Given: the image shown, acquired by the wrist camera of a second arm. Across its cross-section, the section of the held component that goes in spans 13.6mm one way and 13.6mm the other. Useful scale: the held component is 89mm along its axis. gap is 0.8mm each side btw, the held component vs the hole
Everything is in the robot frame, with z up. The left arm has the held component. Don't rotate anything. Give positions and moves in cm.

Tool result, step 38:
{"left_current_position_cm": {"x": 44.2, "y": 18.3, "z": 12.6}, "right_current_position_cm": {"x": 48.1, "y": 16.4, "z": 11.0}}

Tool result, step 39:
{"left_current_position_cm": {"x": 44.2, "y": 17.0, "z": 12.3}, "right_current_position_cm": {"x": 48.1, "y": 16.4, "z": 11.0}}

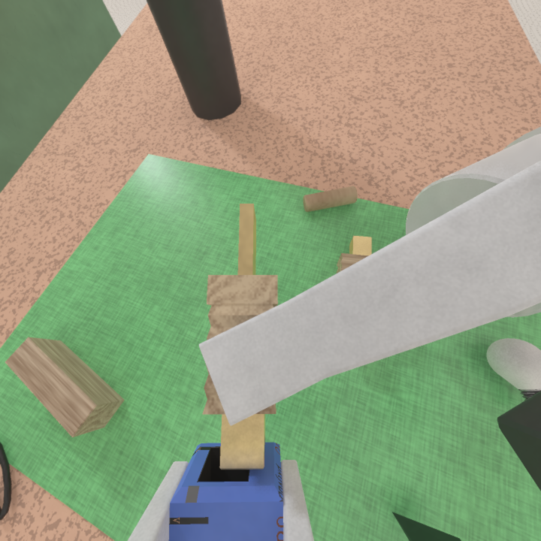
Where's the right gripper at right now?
{"x": 48.1, "y": 16.4, "z": 11.0}
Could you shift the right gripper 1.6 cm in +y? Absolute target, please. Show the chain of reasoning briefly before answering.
Now at {"x": 48.1, "y": 16.4, "z": 11.0}
Move by {"x": 0.0, "y": 1.6, "z": 0.0}
x: 48.1 + 0.0 = 48.1
y: 16.4 + 1.6 = 18.0
z: 11.0 + 0.0 = 11.0
Final answer: {"x": 48.1, "y": 18.0, "z": 11.0}
